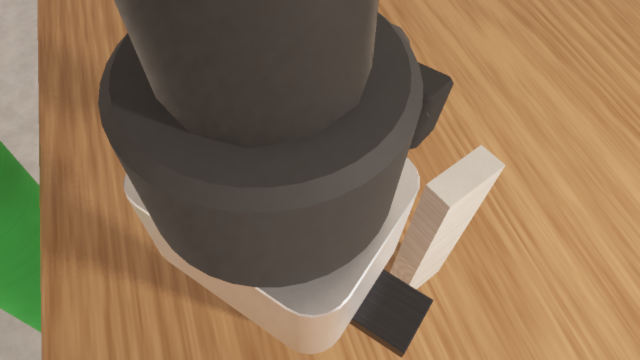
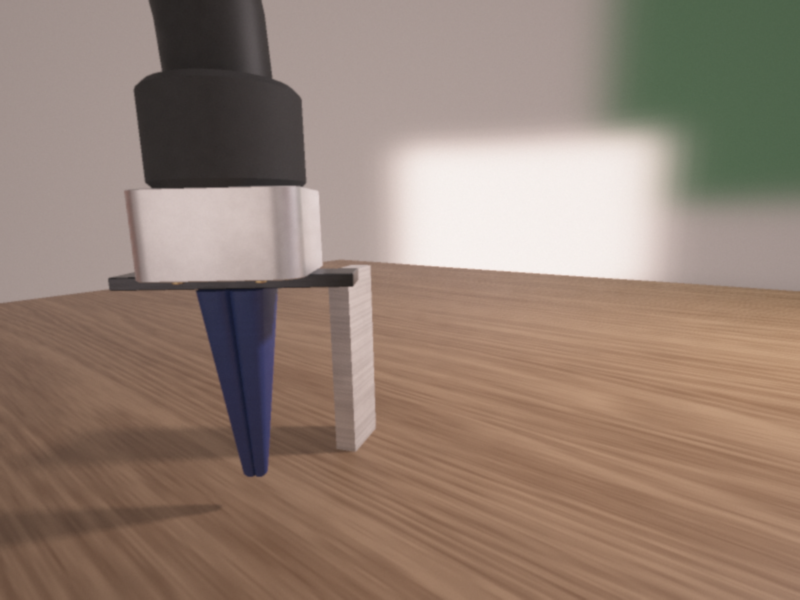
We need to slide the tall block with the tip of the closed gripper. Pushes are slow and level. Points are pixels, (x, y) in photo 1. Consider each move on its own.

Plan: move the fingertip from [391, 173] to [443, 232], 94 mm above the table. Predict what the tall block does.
It starts to tip over.

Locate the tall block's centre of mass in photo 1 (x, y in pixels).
[433, 237]

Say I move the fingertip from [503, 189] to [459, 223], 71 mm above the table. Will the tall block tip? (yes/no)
yes
